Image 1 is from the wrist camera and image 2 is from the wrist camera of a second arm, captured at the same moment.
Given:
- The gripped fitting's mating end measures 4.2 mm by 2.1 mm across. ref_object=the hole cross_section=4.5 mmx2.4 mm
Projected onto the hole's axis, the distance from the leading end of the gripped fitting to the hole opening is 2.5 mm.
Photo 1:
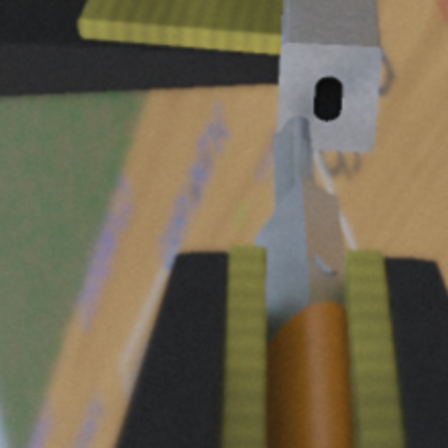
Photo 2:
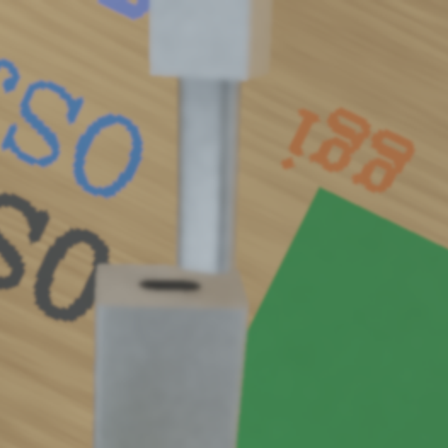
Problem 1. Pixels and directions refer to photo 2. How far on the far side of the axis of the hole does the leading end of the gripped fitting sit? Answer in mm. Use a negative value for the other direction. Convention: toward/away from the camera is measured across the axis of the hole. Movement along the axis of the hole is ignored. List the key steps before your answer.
Photo 2: tip at [205, 267], hole at [169, 285]
Photo 1: tip at [291, 134], hole at [328, 99]
Let g be the gap along the axis, d the offset away from photo 2's camera, and s the offset to the right in photo 2
s ≈ 2.4 mm
In photo 2 it looks 1.3 mm out along the axis: 0.94 g + 0.35 d - 0.01 s = 1.3
In photo 1 it looks -3.2 mm across the axis (right is positive): 0.99 d - 0.16 s = -3.2
Solving: g = 2.5 mm, d = -2.8 mm
Answer: -2.8

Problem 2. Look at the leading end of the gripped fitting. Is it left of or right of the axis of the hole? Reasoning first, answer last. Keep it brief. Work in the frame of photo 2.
Tip at [205, 267], hole at [169, 285]
Gap along the axis ≈ 2.5 mm
Pushed straight in, it lands at [203, 301]
Its miss has a component of 34.3 px right
Scale that way ≈ 14.24 px/mm
Offset = 34.3 / 14.24 = 2.4 mm
Answer: right

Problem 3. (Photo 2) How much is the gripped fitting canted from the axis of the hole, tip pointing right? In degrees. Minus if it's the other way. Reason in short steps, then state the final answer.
Tip at [205, 267]
10 mm back along its center line: [208, 113]
If it were straight, that would be at [216, 115]
The difference has a component of 7.8 px left
At about 15.85 px/mm, that's 7.8 / 15.85 = 0.5 mm
Its rear end leans asin(0.5 / 10) = 3° that way, so its tip points right
Answer: +3

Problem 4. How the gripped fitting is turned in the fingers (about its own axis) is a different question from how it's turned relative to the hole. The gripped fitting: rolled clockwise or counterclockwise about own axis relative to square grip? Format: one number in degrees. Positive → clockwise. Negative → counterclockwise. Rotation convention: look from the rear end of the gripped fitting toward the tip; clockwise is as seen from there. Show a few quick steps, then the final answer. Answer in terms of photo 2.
Across its tip, its midline runs from [178, 263] to [233, 271]
Square in the fingers, that would run from [175, 267] to [236, 266]
So it's rolled about 30° clockwise
Answer: +30

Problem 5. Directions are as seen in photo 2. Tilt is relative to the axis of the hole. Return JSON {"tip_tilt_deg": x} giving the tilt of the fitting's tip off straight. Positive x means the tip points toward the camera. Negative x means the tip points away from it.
{"tip_tilt_deg": 2}

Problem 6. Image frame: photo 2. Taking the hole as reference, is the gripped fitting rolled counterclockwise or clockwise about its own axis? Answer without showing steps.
clockwise

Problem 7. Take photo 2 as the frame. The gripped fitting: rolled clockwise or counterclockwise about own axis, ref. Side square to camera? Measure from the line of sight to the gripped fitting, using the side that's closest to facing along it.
clockwise

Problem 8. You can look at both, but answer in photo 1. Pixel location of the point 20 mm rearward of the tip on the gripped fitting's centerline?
[299, 278]

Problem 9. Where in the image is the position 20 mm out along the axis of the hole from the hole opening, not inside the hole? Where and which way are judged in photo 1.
[330, 244]

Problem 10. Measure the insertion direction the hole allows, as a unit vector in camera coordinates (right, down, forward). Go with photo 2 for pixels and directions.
[-0.03, 0.87, 0.50]

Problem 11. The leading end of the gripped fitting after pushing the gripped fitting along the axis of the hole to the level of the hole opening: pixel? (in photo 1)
[291, 119]
